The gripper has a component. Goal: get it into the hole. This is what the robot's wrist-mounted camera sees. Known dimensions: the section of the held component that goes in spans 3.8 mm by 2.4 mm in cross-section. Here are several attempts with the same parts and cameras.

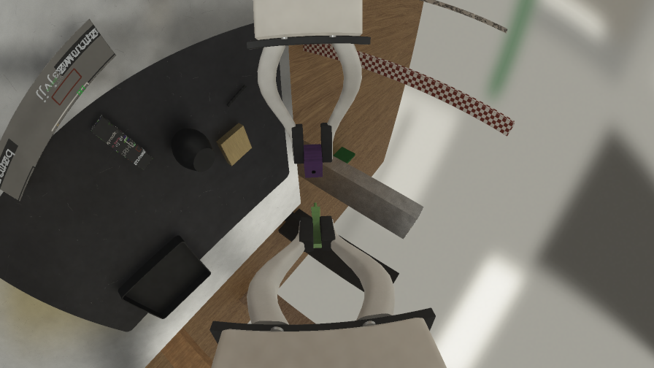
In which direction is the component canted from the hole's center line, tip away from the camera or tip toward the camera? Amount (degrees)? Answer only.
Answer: 0°
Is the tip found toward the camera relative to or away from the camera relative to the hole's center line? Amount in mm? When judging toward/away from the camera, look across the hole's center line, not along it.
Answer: 0.0 mm
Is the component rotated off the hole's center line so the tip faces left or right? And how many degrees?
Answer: 0°
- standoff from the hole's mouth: 29.0 mm

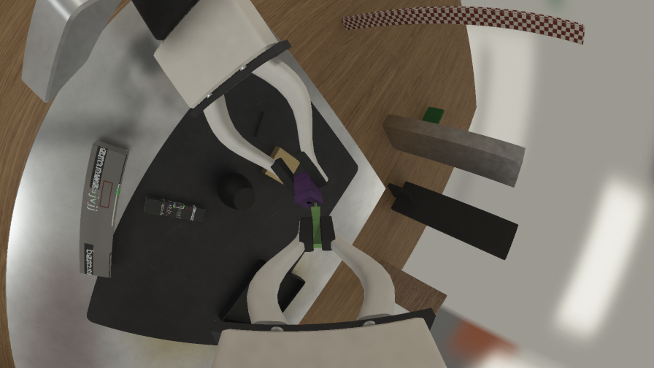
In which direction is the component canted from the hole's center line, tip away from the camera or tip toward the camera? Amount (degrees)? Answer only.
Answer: 3° away
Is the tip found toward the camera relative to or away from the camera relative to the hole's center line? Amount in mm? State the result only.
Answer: 0.6 mm toward
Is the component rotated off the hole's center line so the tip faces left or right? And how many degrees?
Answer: 1° right
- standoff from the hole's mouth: 1.0 mm

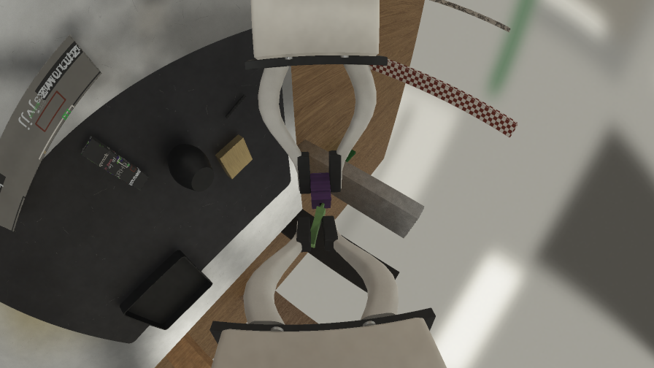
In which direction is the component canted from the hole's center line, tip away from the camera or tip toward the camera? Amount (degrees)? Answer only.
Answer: 0°
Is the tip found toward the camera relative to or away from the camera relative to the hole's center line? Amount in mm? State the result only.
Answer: 1.9 mm toward
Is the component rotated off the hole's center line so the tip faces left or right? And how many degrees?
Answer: 20° right
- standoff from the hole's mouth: 0.5 mm

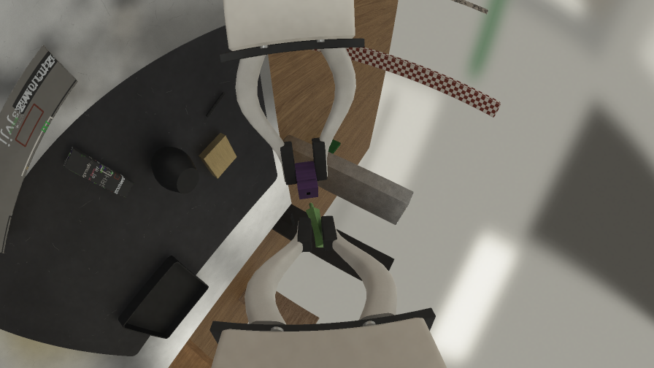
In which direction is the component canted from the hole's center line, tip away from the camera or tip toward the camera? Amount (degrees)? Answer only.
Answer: 3° toward
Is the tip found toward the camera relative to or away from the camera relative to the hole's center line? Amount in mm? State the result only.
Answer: 4.5 mm away
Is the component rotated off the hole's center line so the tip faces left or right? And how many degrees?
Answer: 7° left
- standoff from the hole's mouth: 6.3 mm

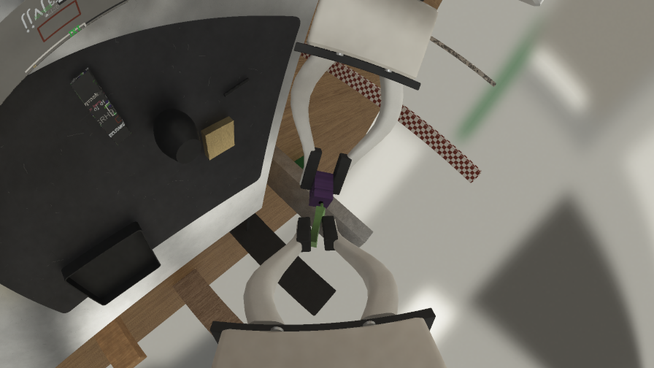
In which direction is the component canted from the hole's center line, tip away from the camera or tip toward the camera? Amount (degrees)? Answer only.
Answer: 3° away
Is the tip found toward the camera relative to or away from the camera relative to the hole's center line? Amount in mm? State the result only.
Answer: 0.4 mm away
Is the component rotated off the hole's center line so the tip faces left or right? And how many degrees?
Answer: 11° right
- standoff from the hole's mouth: 1.0 mm

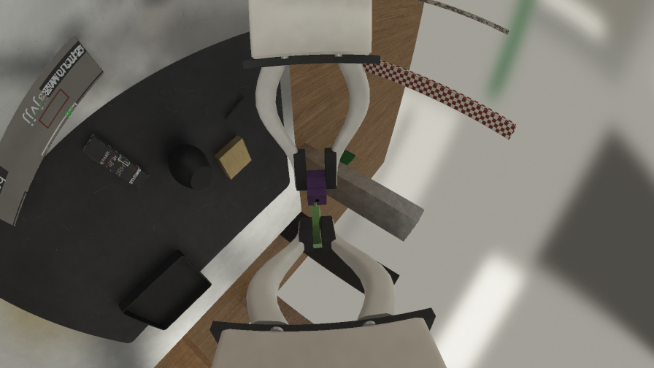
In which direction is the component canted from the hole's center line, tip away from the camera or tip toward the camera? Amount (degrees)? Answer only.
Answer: 0°
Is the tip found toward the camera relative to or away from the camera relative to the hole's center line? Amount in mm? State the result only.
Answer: 2.9 mm toward
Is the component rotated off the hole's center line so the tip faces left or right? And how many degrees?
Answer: 0°
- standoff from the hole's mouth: 3.7 mm

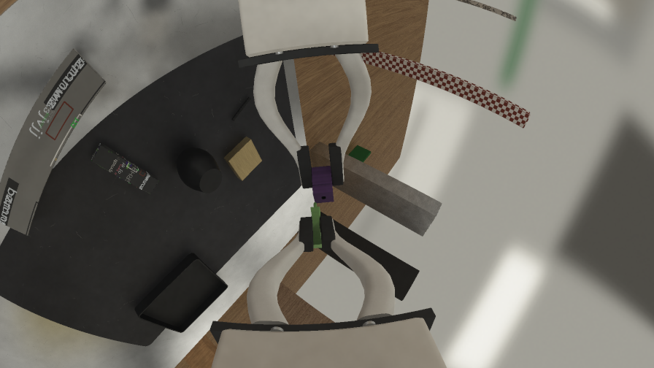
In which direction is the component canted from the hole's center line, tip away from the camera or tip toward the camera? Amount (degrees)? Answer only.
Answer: 2° toward
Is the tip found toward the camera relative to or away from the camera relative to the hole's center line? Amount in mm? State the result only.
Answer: 2.2 mm away
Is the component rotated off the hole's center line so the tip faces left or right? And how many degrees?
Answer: 0°
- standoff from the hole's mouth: 3.0 mm
